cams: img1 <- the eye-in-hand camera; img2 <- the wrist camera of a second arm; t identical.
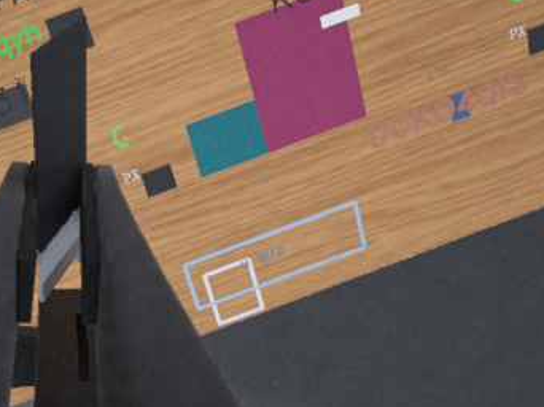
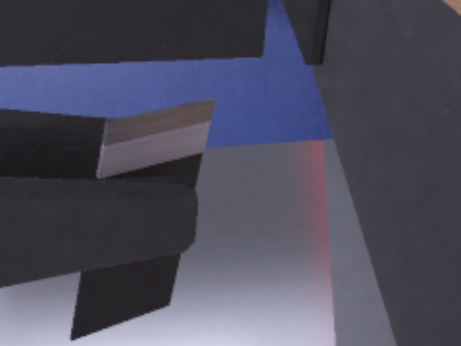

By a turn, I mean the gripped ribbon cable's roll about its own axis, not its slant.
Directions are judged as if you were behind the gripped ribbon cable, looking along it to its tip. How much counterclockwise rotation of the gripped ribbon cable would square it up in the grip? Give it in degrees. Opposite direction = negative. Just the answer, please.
23

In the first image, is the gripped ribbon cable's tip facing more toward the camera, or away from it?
away

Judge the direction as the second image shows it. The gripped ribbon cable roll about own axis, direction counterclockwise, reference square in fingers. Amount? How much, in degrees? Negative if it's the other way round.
23

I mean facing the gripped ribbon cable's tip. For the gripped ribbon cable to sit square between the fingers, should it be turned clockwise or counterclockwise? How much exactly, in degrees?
clockwise, 23°

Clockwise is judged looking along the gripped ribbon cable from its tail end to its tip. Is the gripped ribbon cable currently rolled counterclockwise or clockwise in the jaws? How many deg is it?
clockwise, 23°
